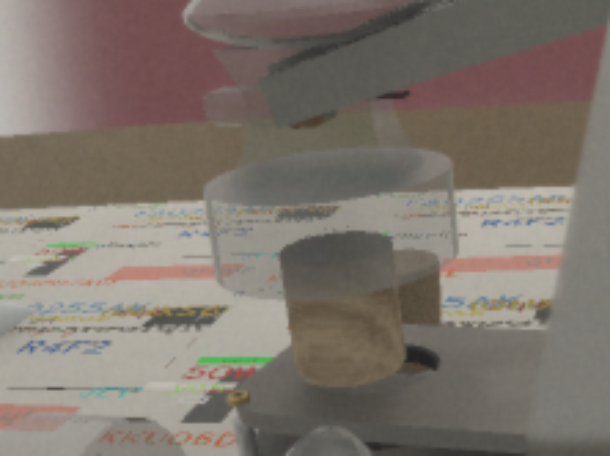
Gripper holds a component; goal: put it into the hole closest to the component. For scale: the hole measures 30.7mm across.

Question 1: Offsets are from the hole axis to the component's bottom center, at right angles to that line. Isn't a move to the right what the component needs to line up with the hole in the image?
Yes

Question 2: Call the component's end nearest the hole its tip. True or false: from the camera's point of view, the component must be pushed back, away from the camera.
True
